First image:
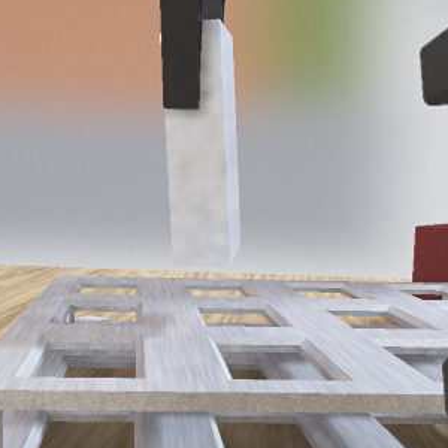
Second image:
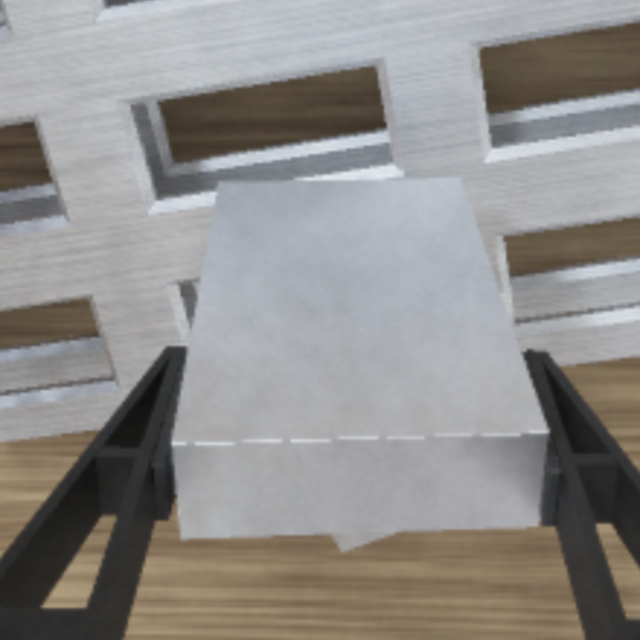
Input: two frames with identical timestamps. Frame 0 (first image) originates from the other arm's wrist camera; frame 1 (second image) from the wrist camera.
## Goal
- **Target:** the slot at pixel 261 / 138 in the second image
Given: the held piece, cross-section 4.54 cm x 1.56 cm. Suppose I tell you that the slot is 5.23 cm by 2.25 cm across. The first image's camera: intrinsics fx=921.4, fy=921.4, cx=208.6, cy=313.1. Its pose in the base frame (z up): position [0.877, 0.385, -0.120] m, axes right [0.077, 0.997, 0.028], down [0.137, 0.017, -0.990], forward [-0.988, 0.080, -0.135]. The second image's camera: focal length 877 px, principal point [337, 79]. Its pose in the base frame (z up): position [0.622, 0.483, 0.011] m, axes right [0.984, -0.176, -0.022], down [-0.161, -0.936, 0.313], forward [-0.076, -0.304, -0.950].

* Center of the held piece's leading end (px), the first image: [209, 255]
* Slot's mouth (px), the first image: [238, 313]
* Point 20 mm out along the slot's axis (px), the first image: [240, 249]
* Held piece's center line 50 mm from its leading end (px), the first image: [201, 81]
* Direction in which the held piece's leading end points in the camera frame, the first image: [0.05, 0.98, 0.19]
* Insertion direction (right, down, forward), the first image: [-0.03, 0.99, 0.14]
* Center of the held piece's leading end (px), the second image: [339, 215]
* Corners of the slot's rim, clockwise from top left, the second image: [127, 108], [376, 67], [393, 168], [153, 205]
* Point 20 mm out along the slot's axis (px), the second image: [250, 178]
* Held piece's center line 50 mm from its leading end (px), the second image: [354, 404]
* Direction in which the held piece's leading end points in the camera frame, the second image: [-0.04, -0.38, 0.93]
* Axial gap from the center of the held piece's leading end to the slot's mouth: 19.1 mm
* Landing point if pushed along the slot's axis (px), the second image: [341, 174]
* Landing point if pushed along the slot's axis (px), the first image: [207, 319]
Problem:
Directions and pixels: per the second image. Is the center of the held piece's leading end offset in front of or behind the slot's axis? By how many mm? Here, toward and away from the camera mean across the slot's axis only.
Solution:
Behind, 5.4 mm
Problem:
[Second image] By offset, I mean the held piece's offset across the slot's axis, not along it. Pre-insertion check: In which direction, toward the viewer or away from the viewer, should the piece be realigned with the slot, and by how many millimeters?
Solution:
Toward the viewer, 5.4 mm
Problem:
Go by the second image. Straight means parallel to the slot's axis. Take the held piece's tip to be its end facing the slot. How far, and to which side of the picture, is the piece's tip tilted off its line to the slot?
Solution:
4.0° to the left
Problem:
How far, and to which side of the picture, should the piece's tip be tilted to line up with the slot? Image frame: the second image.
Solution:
4.0° to the right
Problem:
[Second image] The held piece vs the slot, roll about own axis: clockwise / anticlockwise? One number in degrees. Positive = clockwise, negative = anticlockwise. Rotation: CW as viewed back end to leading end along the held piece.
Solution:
10.0
